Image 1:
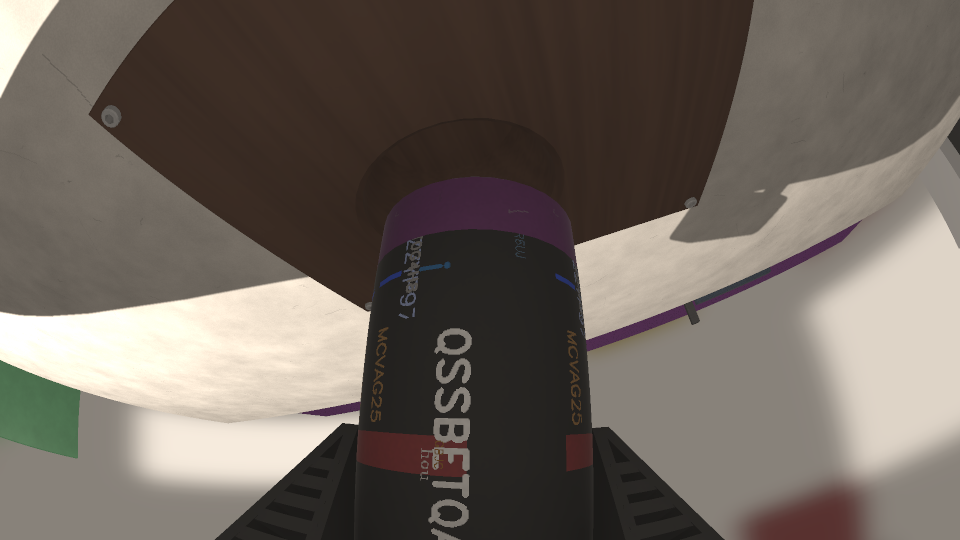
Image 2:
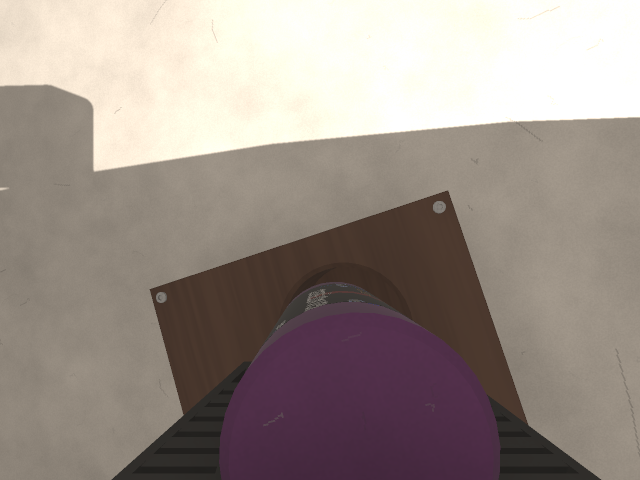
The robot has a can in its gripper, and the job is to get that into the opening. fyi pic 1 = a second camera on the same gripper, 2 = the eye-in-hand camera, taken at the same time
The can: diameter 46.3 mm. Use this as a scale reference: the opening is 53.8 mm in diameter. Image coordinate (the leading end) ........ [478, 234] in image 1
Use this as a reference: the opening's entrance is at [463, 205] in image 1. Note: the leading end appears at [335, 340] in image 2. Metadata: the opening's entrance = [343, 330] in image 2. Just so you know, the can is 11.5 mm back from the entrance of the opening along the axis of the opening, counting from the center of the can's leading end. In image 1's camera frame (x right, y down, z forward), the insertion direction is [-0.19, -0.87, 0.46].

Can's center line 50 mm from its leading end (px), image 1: [475, 446]
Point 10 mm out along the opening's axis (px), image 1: [469, 234]
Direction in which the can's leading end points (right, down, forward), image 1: [0.01, -0.89, 0.45]
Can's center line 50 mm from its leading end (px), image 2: [343, 376]
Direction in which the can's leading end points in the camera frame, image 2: [0.00, 0.04, 1.00]
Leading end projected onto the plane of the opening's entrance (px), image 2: [339, 334]
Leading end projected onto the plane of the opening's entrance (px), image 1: [469, 200]
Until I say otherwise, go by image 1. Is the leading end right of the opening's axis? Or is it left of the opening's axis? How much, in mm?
Right, 2 mm
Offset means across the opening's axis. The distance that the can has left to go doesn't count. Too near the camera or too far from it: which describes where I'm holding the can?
Too near the camera.
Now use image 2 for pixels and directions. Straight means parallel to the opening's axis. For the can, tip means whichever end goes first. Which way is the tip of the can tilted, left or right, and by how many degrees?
Left, 12 degrees
